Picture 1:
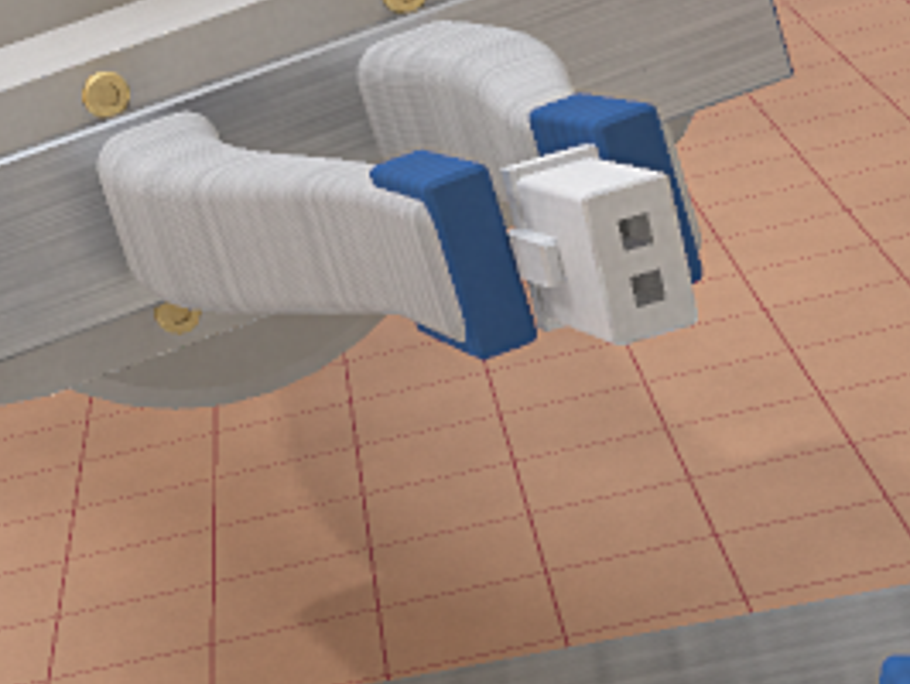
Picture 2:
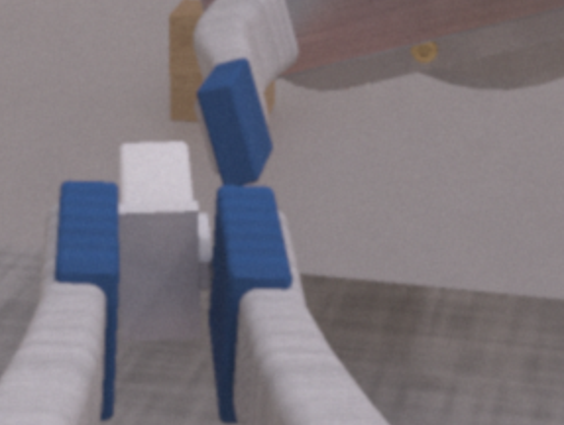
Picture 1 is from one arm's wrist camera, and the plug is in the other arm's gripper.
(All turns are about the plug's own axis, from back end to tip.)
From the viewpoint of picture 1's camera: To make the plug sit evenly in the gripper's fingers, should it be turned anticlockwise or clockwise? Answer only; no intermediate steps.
anticlockwise
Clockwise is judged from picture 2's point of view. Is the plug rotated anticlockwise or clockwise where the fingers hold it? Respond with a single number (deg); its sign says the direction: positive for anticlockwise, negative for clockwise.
4
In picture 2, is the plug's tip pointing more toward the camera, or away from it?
away
